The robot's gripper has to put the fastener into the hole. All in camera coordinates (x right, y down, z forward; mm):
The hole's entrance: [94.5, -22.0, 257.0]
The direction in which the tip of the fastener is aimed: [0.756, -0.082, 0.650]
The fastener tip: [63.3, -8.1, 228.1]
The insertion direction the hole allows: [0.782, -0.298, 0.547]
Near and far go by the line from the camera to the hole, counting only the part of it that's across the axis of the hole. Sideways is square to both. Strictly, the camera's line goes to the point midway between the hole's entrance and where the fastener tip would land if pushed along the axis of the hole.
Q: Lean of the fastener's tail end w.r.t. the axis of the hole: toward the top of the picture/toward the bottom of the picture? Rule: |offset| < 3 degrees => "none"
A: Up
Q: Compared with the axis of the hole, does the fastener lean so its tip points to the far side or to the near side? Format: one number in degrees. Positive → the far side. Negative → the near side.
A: 9
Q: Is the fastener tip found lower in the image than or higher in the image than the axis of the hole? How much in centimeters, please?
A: 0.2 cm lower
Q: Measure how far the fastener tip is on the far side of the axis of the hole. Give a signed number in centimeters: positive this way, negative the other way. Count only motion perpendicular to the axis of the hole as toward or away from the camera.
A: -0.5
